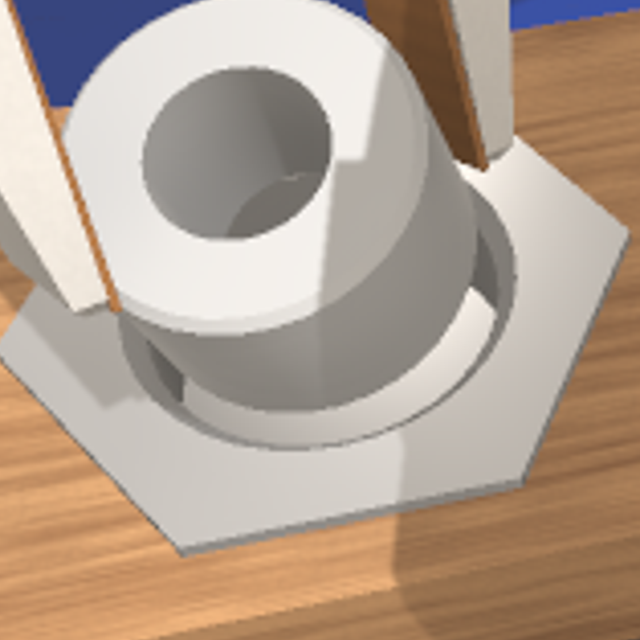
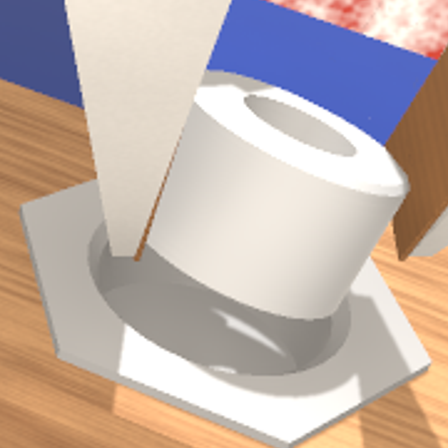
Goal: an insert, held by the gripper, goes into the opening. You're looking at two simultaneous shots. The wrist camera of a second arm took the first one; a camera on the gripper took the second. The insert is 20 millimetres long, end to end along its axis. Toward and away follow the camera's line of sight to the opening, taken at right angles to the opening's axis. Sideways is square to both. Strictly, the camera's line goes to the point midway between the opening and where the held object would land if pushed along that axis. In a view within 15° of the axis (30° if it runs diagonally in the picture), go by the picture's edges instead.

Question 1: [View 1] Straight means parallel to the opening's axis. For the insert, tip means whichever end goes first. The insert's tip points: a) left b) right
b

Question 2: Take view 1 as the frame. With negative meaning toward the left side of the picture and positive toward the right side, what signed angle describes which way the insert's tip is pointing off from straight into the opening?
+9°

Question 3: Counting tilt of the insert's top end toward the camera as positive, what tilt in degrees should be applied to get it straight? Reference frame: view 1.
-14°

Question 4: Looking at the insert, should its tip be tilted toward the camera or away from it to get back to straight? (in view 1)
toward
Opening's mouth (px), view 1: (319, 288)
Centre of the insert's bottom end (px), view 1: (307, 251)
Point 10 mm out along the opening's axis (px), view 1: (296, 219)
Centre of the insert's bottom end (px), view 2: (230, 250)
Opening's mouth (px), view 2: (218, 280)
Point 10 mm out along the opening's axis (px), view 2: (240, 224)
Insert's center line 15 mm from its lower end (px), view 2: (282, 157)
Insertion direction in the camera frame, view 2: [-0.16, 0.77, 0.62]
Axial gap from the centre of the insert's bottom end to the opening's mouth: 6 mm
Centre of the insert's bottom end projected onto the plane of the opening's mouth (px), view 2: (219, 280)
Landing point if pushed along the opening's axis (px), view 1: (319, 288)

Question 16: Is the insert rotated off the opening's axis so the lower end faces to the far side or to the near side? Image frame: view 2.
Near side

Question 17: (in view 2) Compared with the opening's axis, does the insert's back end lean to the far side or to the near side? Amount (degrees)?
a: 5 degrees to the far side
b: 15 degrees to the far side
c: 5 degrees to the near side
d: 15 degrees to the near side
b
